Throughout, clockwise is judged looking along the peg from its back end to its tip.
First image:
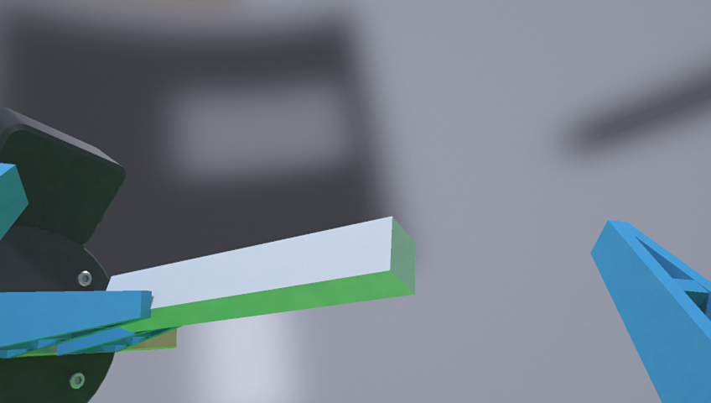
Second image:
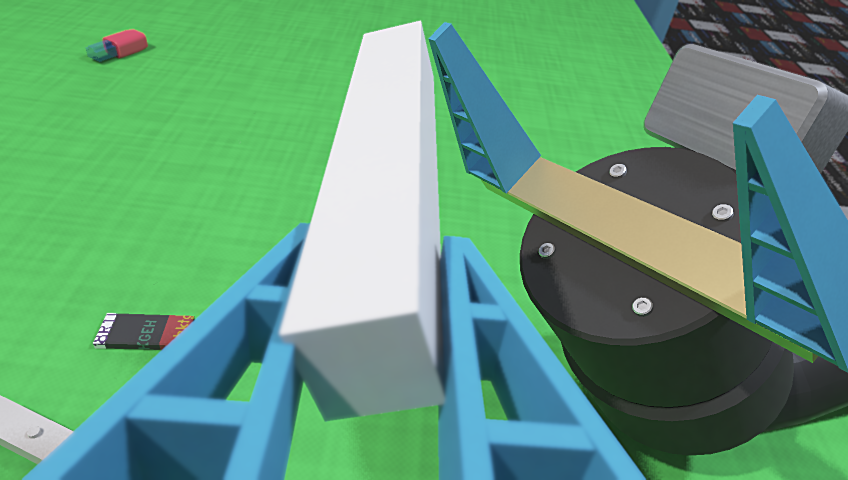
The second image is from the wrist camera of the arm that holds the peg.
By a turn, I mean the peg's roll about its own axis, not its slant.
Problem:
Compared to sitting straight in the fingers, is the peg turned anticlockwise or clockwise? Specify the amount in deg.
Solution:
19° anticlockwise
